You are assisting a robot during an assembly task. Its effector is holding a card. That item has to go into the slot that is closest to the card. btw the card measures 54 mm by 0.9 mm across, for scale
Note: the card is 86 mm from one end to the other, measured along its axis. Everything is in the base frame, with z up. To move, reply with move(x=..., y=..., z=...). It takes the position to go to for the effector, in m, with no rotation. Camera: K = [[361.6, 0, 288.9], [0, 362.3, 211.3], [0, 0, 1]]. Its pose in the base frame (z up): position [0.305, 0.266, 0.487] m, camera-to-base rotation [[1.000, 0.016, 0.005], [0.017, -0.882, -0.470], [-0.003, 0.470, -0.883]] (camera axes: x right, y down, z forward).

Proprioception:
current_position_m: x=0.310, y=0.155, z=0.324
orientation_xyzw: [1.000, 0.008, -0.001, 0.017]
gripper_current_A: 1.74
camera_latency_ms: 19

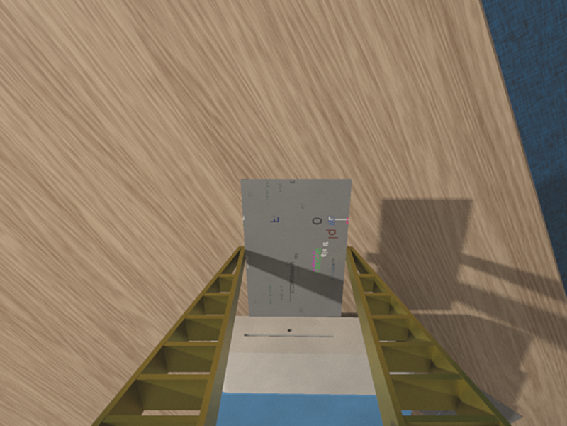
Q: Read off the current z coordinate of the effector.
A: 0.324
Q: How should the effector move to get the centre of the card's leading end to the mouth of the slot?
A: move(x=0.307, y=0.139, z=0.324)
